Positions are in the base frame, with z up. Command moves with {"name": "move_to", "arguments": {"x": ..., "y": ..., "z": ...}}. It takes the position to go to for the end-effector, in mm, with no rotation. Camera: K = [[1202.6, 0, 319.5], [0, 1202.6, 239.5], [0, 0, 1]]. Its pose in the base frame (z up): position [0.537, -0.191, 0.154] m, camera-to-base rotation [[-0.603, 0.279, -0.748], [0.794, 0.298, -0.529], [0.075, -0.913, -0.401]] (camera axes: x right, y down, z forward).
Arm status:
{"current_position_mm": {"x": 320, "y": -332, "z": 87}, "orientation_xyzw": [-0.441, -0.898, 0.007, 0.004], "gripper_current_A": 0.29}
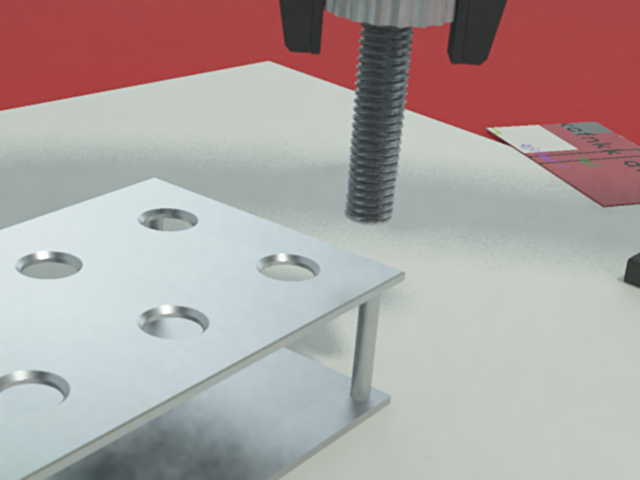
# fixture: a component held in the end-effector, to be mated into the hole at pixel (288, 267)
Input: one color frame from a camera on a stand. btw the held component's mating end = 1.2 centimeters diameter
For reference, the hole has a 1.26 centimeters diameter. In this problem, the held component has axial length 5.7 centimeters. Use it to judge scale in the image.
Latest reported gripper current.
0.29 A
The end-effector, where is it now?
{"x": 320, "y": -332, "z": 87}
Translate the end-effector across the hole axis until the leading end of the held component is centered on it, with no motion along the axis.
{"name": "move_to", "arguments": {"x": 335, "y": -343, "z": 87}}
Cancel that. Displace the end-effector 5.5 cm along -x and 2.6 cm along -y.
{"name": "move_to", "arguments": {"x": 265, "y": -358, "z": 87}}
